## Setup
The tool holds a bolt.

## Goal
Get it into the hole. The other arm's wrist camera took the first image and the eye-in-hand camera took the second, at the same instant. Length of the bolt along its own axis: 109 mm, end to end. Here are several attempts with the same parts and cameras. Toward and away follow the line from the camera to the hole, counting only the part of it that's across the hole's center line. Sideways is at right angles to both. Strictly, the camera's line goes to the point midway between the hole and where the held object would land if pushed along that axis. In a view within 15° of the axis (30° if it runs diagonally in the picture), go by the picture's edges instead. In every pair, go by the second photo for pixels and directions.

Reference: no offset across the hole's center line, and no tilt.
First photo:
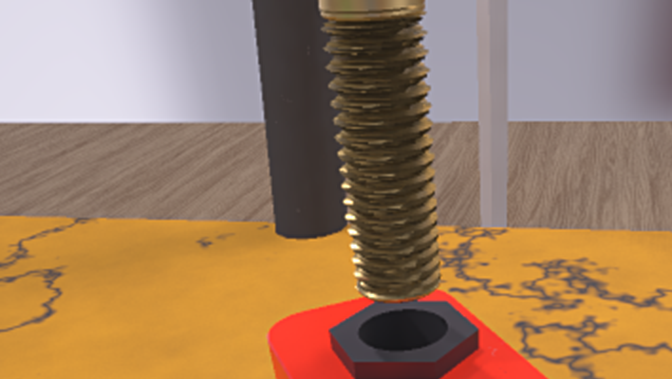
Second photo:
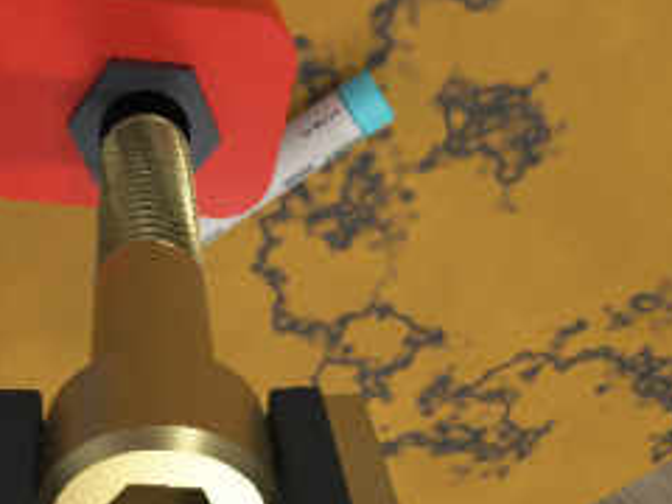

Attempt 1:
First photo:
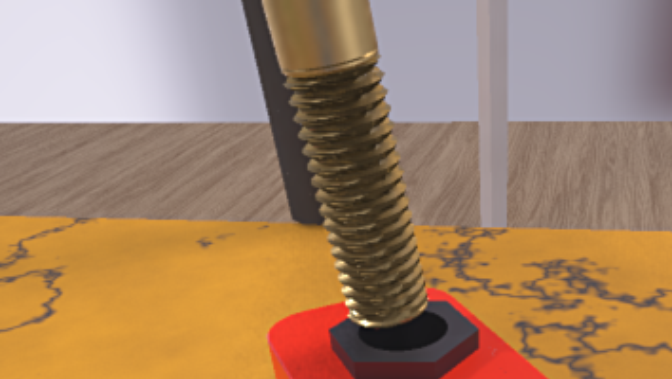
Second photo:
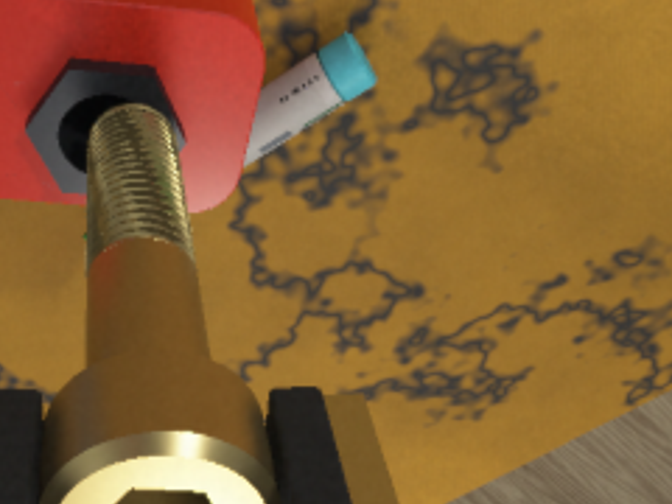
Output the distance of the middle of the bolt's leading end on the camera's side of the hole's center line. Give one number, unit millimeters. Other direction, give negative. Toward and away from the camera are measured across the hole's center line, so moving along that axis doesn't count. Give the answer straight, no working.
0
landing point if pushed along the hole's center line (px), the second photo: [132, 136]
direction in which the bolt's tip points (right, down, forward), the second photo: [-0.03, -0.63, 0.78]

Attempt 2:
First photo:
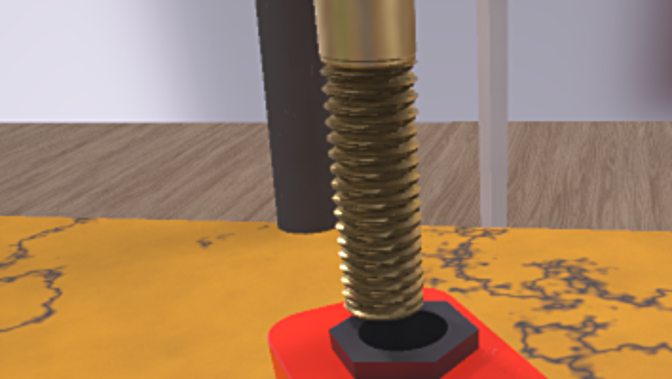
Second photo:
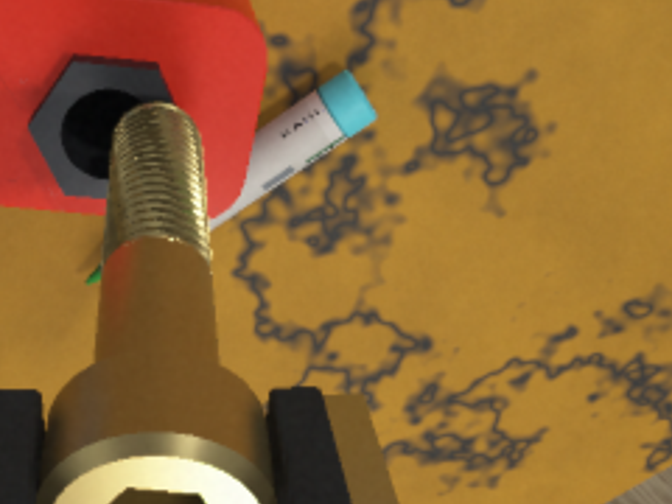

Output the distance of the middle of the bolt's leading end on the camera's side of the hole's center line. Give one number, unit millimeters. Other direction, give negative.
-1
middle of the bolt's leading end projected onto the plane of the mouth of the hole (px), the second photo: [156, 138]
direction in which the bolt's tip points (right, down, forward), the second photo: [0.03, -0.63, 0.78]

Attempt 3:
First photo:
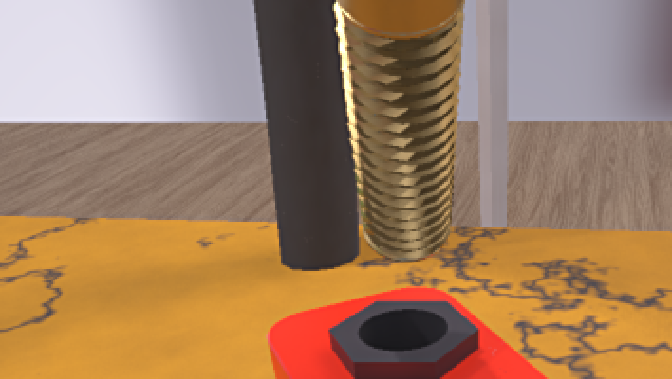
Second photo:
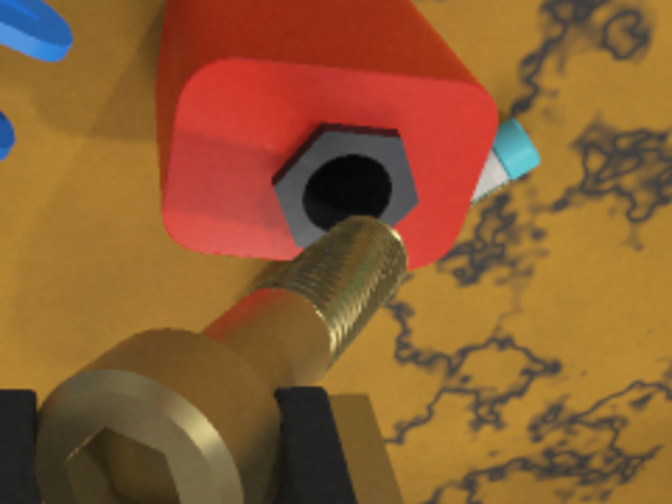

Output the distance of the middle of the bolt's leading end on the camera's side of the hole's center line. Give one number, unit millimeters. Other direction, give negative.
-3
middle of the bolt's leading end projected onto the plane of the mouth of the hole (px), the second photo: [343, 206]
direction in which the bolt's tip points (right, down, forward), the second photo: [0.49, -0.35, 0.80]

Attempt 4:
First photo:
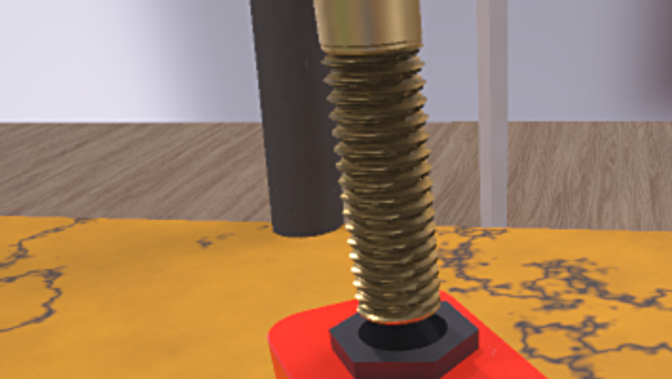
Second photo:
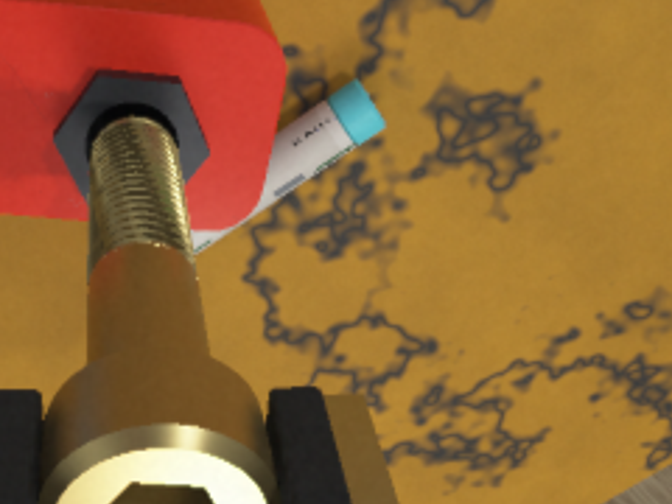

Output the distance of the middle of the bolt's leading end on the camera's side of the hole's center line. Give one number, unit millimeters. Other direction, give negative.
0
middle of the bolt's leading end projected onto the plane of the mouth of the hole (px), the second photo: [133, 146]
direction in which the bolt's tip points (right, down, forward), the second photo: [-0.03, -0.60, 0.80]
